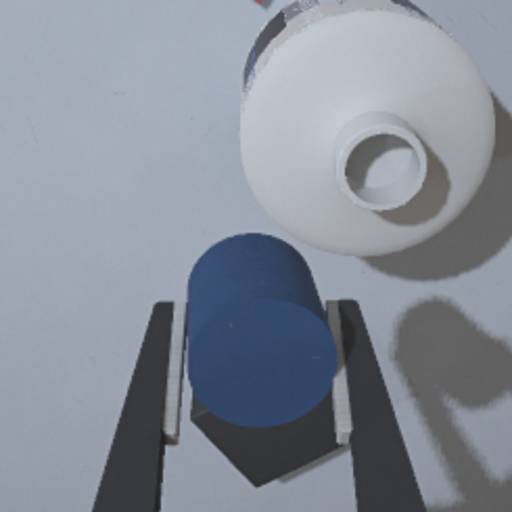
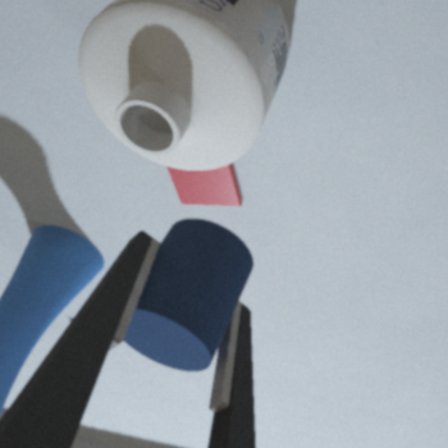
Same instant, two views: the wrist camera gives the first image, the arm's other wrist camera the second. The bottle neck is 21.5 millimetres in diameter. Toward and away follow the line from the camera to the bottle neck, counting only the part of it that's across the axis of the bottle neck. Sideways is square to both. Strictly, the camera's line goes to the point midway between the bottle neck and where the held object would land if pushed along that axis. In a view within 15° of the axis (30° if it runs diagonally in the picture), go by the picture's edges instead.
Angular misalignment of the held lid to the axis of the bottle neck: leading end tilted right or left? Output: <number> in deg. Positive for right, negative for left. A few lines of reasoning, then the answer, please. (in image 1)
Leading end at (250, 291)
20 mm back along its center line: (258, 341)
If it were straight, that would be at (250, 348)
The difference has a component of 9.8 px right
At about 5.68 px/mm, that's 9.8 / 5.68 = 1.7 mm
Its back end leans asin(1.7 / 20) = 5° that way, so its leading end points left
Answer: -5

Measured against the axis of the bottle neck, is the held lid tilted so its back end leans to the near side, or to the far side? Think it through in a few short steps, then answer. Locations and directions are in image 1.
If it were straight, the held lid would be seen about 30° from end-on
It's seen about 27° from end-on
Its back end leans 30 - 27 = 3° to the near side, so its leading end points to the far side
Answer: near side

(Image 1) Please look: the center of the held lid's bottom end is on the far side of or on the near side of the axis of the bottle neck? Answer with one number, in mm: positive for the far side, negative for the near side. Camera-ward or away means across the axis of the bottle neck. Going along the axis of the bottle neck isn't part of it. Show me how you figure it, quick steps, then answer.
Image 1: leading end at (250, 291), bottle neck at (382, 169)
Image 2: leading end at (211, 250), bottle neck at (146, 129)
Let g be the gap along the axis, d the offset away from image 1's camera, and s the offset to the right in image 1
s ≈ -32.4 mm
In image 1 it looks 12.2 mm out along the axis: 0.4 g + 0.89 d + 0.2 s = 12.2
In image 2 it looks 17.1 mm out along the axis: 0.7 g - 0.71 d + 0.04 s = 17.1
Solving: g = 32.7 mm, d = 6.3 mm
Answer: 6.3
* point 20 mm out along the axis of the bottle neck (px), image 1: (397, 205)
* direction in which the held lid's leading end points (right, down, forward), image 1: [-0.08, -0.27, 0.96]
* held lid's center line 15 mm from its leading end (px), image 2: (186, 294)
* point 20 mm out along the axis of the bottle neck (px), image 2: (117, 169)
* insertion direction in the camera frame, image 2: [0.19, -0.67, 0.72]
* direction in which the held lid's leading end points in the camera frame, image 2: [0.29, -0.65, 0.70]
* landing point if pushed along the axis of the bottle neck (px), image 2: (241, 174)
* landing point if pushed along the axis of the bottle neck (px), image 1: (250, 220)
